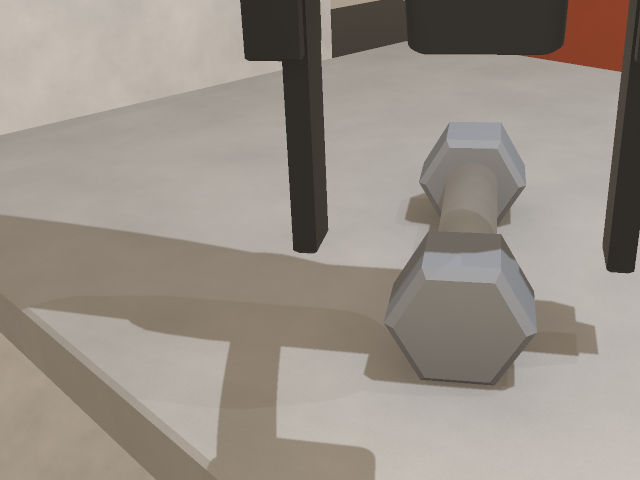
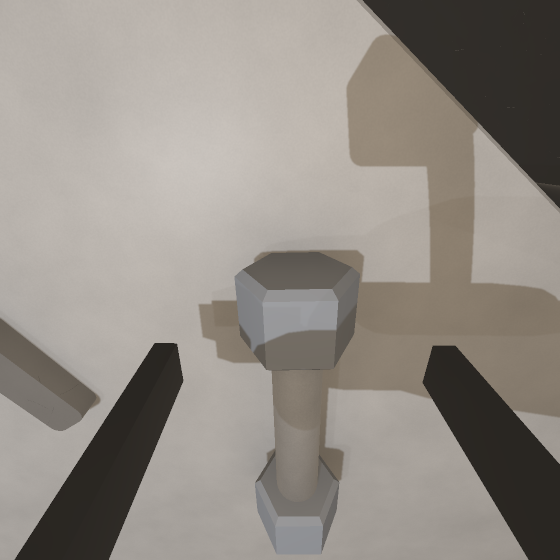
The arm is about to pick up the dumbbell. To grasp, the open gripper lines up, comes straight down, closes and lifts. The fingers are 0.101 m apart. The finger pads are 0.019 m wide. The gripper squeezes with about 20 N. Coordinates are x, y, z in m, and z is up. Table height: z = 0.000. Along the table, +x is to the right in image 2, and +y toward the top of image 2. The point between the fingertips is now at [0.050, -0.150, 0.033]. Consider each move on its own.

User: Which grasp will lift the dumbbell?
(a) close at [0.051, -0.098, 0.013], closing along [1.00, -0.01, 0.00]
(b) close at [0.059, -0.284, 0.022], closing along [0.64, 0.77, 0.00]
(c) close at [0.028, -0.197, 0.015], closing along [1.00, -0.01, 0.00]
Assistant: (c)

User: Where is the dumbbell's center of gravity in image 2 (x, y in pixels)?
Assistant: [297, 419]

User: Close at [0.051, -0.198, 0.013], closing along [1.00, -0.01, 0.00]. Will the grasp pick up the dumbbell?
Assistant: Yes

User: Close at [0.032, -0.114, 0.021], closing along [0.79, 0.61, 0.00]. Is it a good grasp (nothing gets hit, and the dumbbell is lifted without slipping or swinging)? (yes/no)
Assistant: no

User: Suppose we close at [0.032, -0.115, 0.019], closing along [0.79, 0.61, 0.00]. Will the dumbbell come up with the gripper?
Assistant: No.

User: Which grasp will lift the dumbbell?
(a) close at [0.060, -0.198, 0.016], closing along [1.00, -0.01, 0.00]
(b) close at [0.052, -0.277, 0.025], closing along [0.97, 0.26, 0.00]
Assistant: (a)

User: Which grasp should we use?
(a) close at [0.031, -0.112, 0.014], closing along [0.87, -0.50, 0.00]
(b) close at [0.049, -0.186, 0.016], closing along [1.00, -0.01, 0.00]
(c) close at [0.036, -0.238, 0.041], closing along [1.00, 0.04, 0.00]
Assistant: (b)
